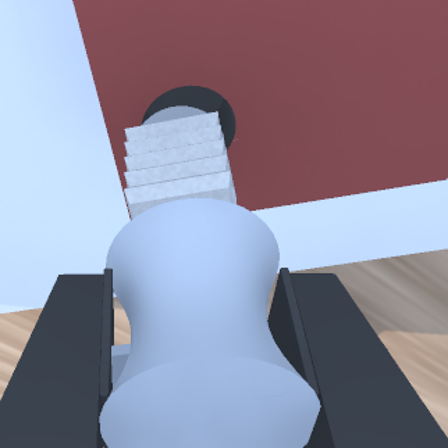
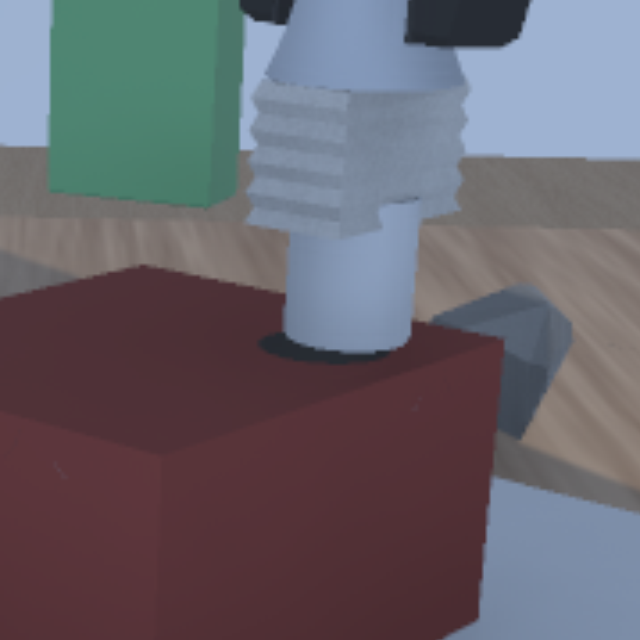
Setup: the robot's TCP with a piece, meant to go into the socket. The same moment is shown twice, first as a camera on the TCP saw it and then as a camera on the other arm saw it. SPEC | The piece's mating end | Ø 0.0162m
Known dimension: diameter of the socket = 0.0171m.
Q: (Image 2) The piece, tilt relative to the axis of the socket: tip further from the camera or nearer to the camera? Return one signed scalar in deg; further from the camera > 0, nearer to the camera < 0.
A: 0
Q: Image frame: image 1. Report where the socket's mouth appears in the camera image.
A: [188, 129]
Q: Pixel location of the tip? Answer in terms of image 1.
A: [178, 144]
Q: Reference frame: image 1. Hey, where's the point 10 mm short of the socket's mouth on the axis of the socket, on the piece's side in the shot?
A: [192, 160]
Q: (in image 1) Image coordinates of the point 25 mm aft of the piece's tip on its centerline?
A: [188, 232]
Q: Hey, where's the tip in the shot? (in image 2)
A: [346, 336]
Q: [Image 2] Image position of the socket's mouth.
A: [324, 346]
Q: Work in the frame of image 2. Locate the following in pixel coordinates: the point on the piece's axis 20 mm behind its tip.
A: [357, 181]
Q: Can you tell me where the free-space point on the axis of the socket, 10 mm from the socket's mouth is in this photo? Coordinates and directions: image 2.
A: [329, 270]
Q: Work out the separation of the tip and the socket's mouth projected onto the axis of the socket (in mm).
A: 1.4
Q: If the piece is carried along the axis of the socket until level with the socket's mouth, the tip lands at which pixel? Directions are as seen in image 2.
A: [345, 347]
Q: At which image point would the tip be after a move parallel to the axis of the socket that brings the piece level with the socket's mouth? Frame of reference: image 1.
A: [178, 140]
